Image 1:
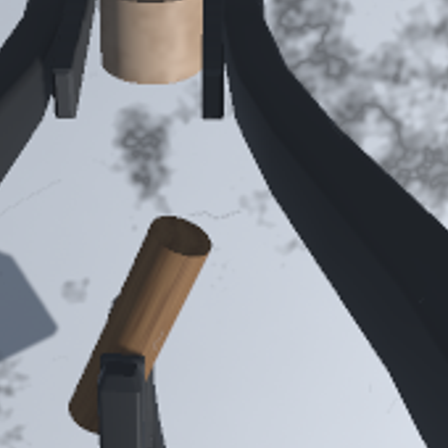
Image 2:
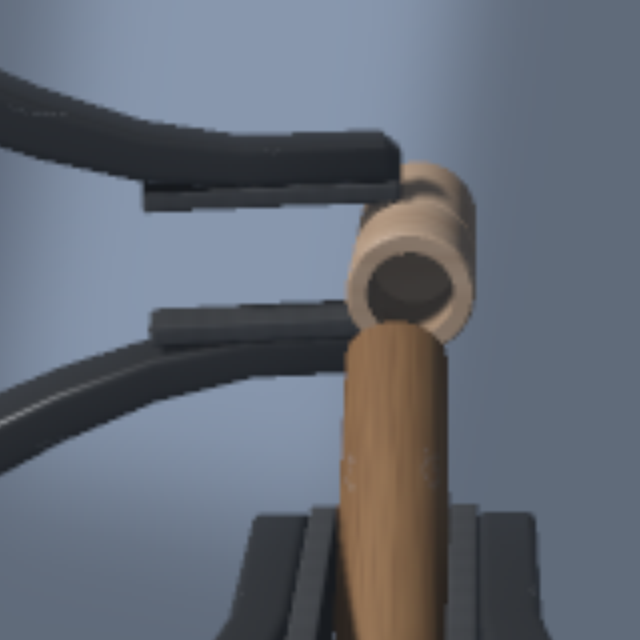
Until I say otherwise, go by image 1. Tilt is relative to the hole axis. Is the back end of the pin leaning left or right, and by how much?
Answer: Left, 21°
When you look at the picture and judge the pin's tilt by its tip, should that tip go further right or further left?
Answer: The tip should go further left.
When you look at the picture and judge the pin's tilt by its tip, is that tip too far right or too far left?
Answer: The tip is too far right.
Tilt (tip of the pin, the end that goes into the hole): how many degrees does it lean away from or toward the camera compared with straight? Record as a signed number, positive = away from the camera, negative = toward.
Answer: -3°
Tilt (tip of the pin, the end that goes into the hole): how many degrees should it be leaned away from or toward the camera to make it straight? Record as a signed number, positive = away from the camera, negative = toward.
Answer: 3°
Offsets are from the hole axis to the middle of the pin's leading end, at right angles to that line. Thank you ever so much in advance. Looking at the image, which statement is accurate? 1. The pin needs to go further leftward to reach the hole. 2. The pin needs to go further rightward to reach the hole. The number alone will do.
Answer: 1
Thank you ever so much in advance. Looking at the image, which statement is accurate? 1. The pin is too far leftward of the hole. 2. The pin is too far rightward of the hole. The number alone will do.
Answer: 2
